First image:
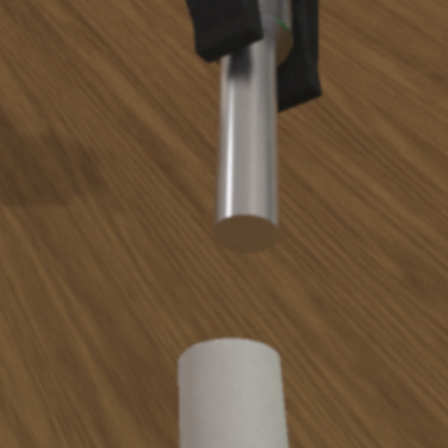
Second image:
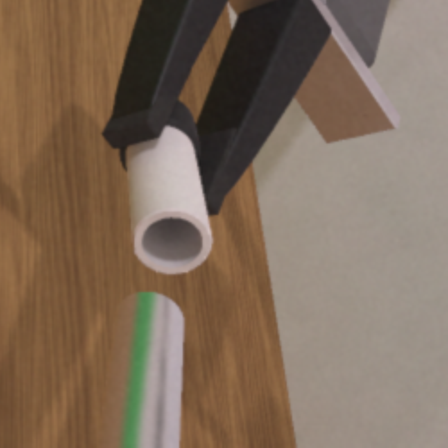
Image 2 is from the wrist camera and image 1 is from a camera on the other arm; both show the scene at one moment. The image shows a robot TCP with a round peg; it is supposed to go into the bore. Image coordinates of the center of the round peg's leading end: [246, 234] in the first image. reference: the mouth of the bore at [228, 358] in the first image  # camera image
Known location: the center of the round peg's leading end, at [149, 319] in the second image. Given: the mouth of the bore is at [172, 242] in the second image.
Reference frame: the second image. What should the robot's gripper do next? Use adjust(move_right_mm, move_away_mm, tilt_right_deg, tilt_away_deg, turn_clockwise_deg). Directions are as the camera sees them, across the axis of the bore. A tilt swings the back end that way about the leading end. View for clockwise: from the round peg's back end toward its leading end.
adjust(5.7, 2.2, 7, 2, 0)
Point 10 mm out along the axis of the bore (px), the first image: [225, 297]
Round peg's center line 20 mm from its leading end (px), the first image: [247, 146]
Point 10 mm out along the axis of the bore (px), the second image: [176, 275]
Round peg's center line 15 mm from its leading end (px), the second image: [143, 383]
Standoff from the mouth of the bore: 23.7 mm
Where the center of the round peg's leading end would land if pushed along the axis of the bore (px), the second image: [142, 235]
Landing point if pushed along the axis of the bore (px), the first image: [256, 368]
